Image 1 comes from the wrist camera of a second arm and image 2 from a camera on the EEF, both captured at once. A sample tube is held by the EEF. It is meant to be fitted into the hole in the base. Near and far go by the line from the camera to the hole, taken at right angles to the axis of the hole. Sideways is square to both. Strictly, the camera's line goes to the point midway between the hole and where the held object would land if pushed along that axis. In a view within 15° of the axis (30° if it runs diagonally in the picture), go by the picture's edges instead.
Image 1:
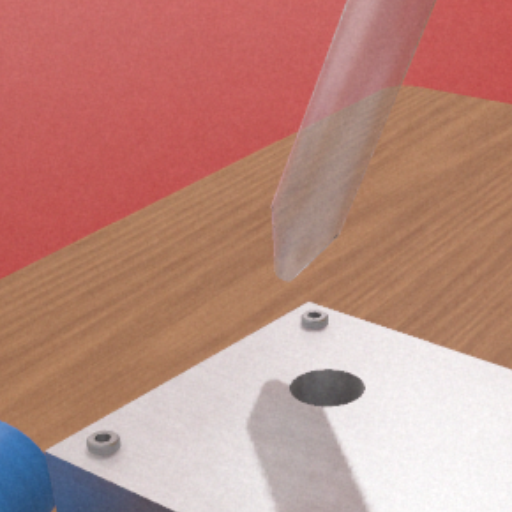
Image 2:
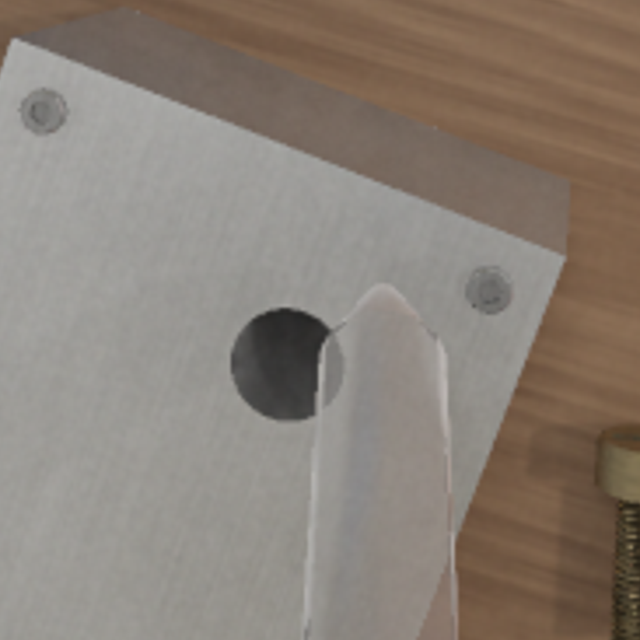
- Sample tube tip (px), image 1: (283, 276)
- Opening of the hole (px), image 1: (327, 387)
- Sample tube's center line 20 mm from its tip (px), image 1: (332, 150)
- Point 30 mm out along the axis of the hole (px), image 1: (323, 183)
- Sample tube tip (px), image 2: (383, 296)
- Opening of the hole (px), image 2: (287, 365)
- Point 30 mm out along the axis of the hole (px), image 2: (220, 473)
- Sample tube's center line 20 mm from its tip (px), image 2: (381, 447)
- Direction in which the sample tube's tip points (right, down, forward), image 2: [0.00, -0.41, 0.91]
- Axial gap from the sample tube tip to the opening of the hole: 11.4 mm
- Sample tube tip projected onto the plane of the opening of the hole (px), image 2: (397, 267)
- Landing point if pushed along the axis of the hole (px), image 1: (286, 346)

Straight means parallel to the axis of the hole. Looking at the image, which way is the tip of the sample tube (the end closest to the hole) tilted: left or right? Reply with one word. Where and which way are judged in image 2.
left

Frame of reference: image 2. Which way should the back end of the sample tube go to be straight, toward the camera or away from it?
Toward the camera, by 16°.

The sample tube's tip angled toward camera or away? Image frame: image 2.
toward

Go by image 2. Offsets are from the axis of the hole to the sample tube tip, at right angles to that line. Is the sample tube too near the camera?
Yes
